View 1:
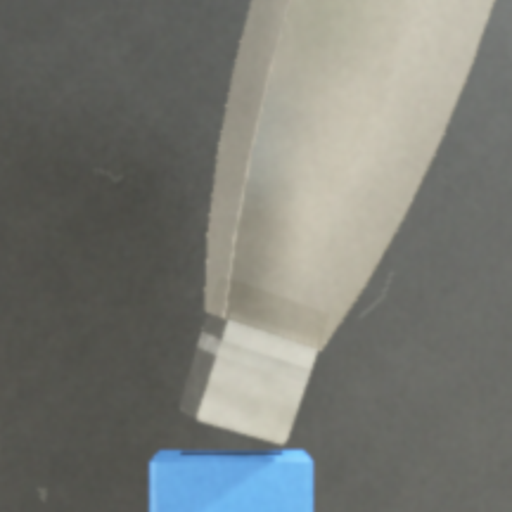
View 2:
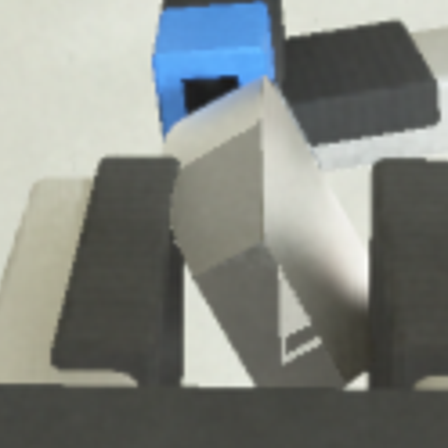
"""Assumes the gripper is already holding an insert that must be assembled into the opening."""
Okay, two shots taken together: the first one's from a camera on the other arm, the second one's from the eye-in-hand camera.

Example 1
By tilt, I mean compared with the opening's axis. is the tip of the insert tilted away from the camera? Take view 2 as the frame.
yes

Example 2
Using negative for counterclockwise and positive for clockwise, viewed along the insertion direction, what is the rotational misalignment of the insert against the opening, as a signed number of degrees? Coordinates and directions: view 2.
-24.0°

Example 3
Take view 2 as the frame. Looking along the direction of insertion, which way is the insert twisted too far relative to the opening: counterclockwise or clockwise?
counterclockwise

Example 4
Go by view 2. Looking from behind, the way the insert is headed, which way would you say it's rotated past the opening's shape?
Counterclockwise.

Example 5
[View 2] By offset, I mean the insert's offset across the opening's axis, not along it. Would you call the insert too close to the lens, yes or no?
Yes

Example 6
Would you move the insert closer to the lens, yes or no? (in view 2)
No

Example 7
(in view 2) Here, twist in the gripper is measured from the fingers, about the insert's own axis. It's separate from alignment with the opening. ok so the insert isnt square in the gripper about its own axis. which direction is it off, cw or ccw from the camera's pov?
ccw

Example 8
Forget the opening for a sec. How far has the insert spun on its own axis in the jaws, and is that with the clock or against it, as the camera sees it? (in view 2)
29.7 degrees against the clock

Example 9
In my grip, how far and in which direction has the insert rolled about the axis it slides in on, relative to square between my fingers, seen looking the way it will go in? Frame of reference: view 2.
29.7° counterclockwise

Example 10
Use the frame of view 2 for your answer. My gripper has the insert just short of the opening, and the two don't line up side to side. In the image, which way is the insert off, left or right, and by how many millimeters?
Right, 5 mm

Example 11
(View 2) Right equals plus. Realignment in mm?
-5 mm

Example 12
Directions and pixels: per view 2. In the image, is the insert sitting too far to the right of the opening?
Yes
